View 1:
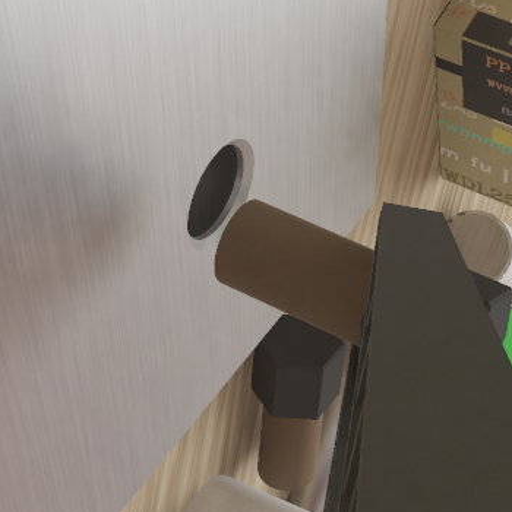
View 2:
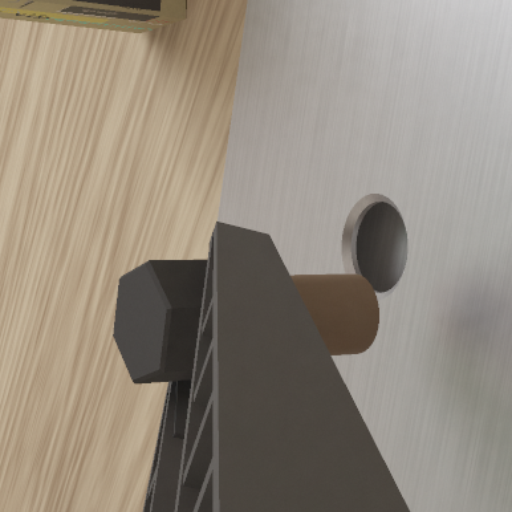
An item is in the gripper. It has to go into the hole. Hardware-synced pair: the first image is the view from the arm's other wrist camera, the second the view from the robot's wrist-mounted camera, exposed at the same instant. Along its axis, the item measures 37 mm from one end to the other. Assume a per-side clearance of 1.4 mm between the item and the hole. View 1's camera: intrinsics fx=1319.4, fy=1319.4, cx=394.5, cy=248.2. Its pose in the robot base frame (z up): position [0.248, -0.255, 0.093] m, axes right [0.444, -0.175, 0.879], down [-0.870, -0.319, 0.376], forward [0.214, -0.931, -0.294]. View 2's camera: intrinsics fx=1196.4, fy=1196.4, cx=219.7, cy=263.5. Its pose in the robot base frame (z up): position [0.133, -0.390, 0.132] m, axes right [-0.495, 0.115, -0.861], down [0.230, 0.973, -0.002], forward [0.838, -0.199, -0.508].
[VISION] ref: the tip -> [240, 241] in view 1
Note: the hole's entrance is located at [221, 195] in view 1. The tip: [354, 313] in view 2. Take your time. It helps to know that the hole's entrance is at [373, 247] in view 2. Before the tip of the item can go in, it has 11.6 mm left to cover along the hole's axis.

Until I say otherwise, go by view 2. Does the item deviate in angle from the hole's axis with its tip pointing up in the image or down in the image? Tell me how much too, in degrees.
1° up
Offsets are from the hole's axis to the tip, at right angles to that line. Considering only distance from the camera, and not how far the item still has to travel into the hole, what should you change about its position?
Move it farther from the camera
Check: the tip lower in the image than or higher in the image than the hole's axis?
lower
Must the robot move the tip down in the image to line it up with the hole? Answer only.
no
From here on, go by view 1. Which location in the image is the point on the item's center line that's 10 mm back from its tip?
[303, 269]
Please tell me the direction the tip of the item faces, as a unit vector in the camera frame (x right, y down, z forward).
[-0.87, -0.38, 0.31]
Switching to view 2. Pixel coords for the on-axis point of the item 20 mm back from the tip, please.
[243, 318]
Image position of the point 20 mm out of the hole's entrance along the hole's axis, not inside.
[272, 246]
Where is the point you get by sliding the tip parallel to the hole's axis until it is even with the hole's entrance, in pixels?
[413, 312]
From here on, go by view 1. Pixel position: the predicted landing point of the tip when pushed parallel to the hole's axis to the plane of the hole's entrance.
[168, 209]
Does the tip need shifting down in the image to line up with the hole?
no
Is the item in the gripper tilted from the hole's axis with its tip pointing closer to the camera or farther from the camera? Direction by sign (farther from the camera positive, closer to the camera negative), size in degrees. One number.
1
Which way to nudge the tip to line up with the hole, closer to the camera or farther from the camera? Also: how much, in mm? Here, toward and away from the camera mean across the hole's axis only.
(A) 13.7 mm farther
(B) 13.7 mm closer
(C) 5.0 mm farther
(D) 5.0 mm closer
A
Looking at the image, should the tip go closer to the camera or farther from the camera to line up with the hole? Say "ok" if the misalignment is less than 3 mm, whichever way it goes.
farther
